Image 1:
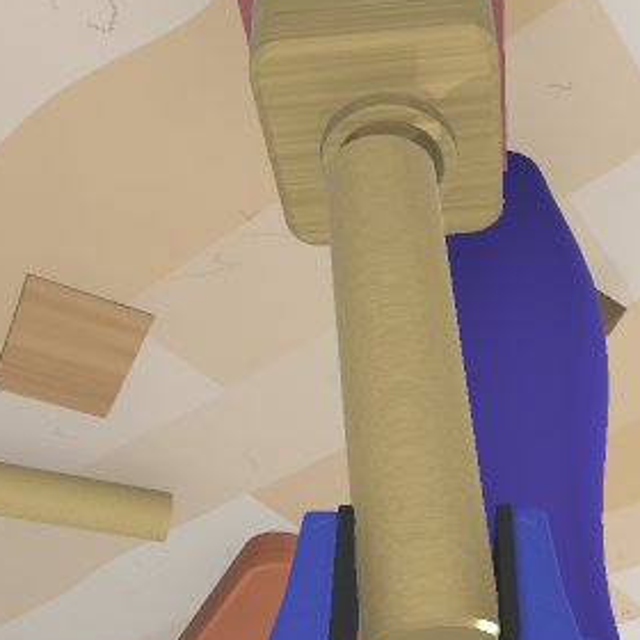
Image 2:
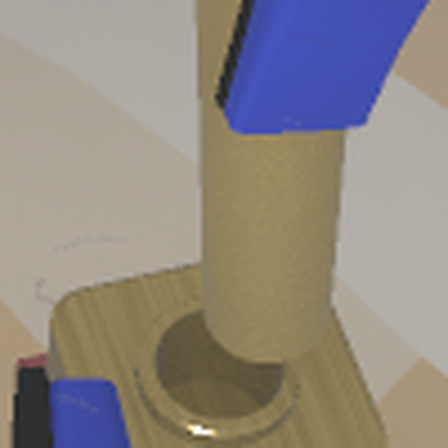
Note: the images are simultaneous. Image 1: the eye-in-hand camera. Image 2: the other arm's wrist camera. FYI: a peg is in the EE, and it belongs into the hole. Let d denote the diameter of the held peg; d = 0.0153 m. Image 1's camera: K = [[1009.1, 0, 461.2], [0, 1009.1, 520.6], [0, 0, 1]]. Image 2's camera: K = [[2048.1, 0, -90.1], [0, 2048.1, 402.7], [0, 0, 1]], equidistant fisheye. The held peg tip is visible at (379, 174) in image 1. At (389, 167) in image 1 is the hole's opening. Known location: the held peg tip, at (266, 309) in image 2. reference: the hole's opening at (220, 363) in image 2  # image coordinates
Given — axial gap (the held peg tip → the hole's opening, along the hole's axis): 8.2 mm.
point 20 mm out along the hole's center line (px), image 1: (394, 262)
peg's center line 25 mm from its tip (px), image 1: (396, 320)
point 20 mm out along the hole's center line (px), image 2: (238, 269)
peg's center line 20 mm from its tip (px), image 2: (270, 220)
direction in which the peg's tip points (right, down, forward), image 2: [0.13, 0.45, 0.88]
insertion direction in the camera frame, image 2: [0.02, 0.52, 0.85]
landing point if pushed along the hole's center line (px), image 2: (258, 346)
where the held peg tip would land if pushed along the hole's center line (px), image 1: (378, 136)

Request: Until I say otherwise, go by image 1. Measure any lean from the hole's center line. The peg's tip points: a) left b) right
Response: a

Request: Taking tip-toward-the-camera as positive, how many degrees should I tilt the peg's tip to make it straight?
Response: -7 degrees

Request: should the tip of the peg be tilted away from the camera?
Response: yes

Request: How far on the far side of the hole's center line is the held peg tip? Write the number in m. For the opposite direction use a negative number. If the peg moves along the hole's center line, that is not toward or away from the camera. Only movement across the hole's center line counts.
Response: -0.005

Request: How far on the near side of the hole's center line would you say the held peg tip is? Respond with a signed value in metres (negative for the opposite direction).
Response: +0.005

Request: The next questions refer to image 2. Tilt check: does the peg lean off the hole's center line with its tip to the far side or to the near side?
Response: far side

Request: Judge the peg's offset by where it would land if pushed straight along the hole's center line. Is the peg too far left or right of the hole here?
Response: right

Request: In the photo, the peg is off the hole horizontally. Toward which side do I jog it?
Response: The left side
